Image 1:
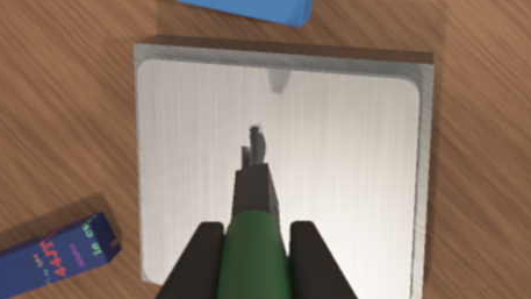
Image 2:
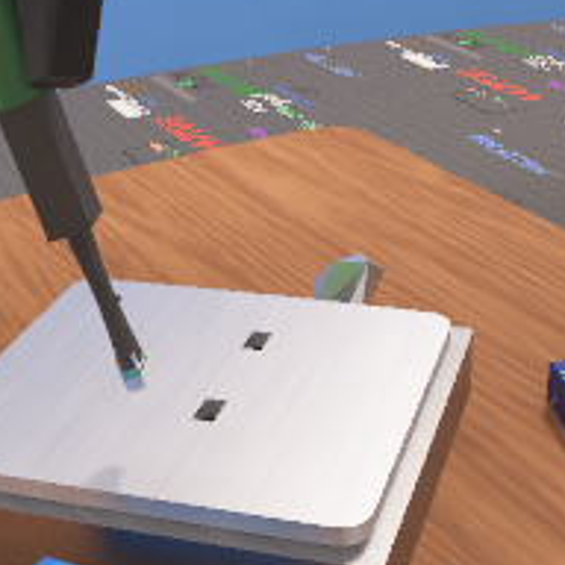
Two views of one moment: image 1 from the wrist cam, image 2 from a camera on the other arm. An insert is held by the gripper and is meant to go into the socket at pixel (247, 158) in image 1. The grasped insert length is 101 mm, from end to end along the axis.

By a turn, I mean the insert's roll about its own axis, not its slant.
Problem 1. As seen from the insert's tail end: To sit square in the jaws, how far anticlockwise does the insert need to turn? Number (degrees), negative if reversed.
-15
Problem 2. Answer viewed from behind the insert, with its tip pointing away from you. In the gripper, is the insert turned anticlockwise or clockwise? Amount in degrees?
anticlockwise, 15°
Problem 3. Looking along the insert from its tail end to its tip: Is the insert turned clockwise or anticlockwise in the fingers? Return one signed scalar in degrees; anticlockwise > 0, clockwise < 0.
15
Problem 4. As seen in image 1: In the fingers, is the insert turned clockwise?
no
